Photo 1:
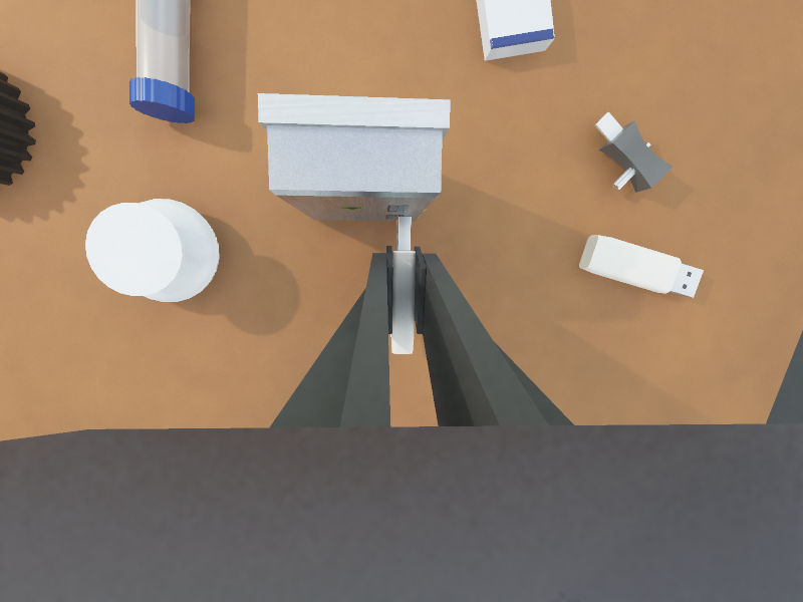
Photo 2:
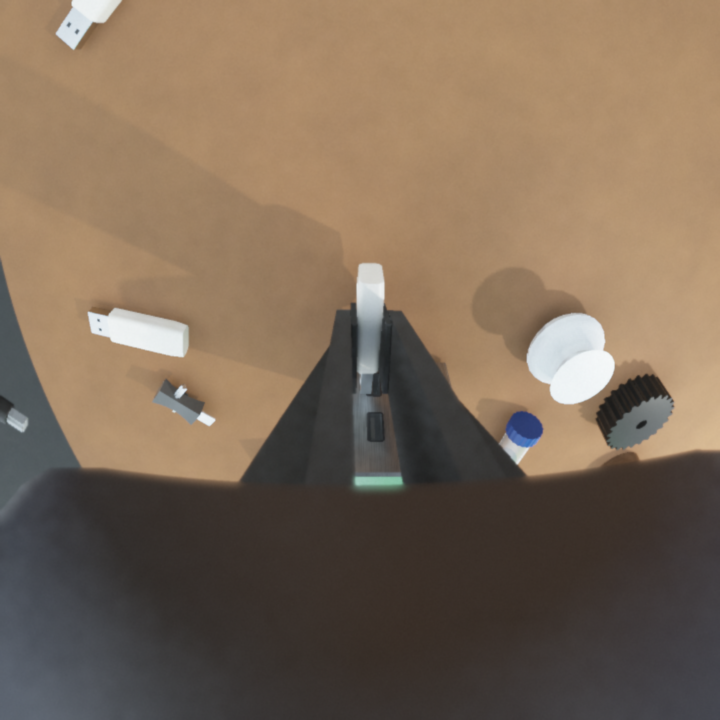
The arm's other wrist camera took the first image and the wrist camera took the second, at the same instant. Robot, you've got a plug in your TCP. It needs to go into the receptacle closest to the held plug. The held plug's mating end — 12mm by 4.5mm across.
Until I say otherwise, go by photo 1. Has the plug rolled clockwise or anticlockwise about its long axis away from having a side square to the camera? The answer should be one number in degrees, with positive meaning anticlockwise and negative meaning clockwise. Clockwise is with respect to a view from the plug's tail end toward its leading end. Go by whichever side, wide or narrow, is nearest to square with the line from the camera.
-3
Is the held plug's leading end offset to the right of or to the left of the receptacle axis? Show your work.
Leading end at [403, 217], receptacle at [394, 217]
Gap along the axis ≈ 0.2 mm
Pushed straight in, it lands at [403, 217]
Its miss has a component of 9.3 px to the right
Scale that way ≈ 2.76 px/mm
Offset = 9.3 / 2.76 = 3.4 mm
Answer: right
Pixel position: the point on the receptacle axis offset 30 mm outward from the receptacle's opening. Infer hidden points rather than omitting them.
[393, 299]
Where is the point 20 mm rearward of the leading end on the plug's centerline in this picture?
[402, 273]
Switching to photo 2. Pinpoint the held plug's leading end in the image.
[365, 383]
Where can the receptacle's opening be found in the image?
[373, 384]
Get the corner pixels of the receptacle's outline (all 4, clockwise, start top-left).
[367, 373], [379, 373], [380, 395], [367, 395]
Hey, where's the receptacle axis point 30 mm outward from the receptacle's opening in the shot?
[377, 322]
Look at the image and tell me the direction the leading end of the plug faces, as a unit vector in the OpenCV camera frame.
[-0.03, 0.75, 0.66]
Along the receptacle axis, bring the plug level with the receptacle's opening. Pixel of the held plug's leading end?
[365, 383]
